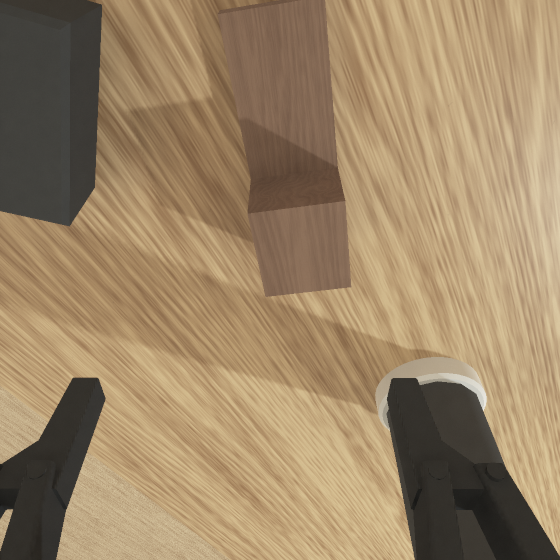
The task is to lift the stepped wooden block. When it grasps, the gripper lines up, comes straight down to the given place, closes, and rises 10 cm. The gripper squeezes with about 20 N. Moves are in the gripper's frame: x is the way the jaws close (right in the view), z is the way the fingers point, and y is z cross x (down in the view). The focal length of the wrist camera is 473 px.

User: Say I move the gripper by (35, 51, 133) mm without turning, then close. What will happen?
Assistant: It's held firmly, and lifts cleanly.

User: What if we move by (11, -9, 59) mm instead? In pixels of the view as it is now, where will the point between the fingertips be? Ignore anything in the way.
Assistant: (280, 258)

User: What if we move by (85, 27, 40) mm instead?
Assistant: (453, 355)

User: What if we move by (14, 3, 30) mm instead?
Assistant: (287, 330)

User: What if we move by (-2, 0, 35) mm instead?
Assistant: (245, 315)

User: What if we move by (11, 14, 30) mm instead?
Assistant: (280, 350)

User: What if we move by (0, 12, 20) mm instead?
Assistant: (250, 367)

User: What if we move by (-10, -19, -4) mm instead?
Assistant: (208, 357)

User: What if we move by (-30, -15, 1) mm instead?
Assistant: (145, 354)
